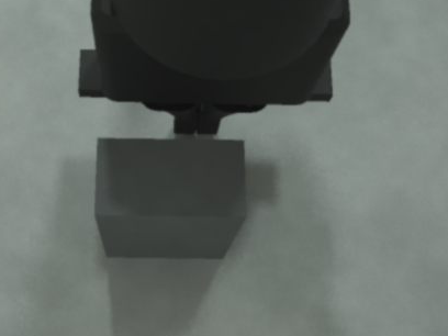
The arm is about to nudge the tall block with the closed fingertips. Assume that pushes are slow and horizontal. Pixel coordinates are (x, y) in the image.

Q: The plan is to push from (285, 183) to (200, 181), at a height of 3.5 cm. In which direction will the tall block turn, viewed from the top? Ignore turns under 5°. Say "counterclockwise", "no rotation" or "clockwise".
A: counterclockwise

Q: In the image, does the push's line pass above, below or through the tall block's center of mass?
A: Above it

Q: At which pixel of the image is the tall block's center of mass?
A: (167, 205)

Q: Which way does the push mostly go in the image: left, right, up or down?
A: left
